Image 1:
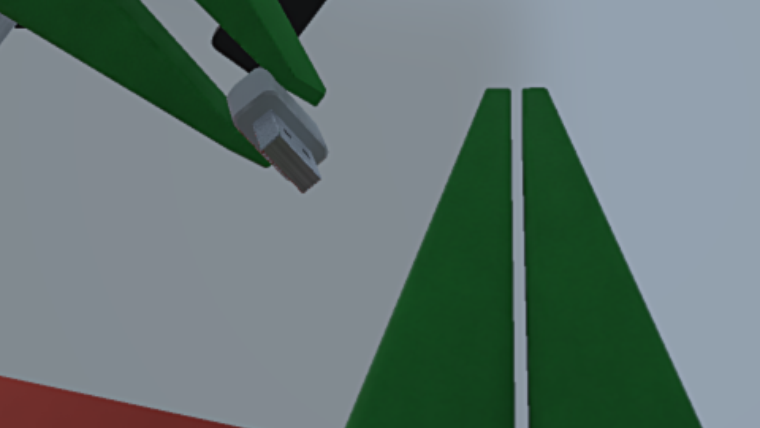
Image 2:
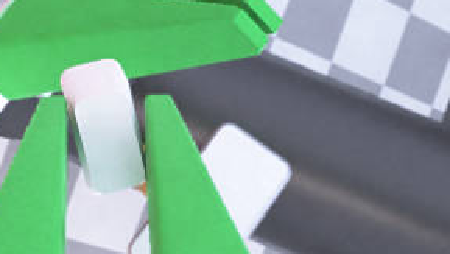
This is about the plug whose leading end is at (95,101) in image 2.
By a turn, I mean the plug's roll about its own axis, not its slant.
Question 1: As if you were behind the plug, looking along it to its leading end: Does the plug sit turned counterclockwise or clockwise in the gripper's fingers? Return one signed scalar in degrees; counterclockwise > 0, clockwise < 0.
13

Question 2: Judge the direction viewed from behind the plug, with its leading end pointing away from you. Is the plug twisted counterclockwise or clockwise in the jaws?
Counterclockwise

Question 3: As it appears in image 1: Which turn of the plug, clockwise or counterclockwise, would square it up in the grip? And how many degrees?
13 deg counterclockwise

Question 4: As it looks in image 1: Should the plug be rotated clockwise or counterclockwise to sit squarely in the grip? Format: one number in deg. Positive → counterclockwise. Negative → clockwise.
13

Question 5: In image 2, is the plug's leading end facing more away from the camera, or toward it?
Away
